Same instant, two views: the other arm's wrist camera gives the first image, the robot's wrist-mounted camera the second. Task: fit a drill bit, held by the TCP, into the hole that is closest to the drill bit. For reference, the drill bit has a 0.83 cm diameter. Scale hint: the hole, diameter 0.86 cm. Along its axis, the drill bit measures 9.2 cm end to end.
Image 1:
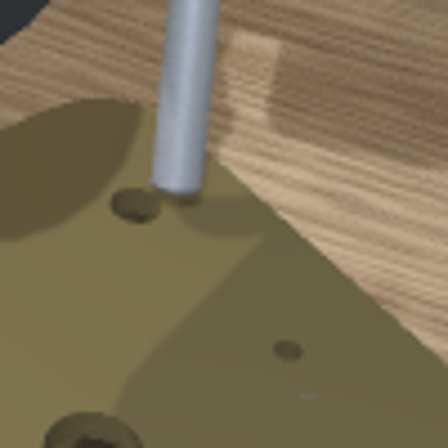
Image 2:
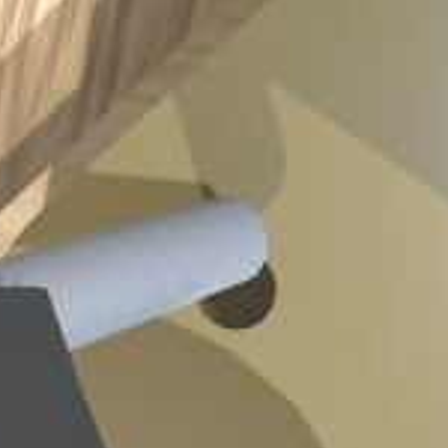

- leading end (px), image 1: (175, 189)
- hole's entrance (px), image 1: (136, 205)
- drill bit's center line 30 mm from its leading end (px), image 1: (193, 9)
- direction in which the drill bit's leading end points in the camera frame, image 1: [-0.08, 0.99, 0.10]
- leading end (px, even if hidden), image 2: (234, 238)
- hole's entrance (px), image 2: (235, 288)
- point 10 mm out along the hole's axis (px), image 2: (233, 313)
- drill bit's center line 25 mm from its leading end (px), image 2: (79, 290)
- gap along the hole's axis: 4.4 mm
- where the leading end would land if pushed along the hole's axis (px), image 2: (234, 230)
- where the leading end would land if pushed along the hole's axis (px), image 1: (172, 209)
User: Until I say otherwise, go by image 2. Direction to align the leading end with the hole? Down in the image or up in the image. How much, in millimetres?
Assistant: down, 6.0 mm
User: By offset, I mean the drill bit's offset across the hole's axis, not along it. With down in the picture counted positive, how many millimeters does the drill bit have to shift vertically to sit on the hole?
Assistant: 6.0 mm
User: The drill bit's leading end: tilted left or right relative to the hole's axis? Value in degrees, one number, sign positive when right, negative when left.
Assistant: 28
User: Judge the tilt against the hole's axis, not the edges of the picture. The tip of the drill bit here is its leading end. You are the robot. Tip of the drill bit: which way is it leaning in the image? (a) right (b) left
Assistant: a
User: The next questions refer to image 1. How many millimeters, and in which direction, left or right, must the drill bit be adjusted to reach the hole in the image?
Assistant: 6.0 mm, left
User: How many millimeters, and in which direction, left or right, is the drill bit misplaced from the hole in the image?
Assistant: 6.0 mm, right
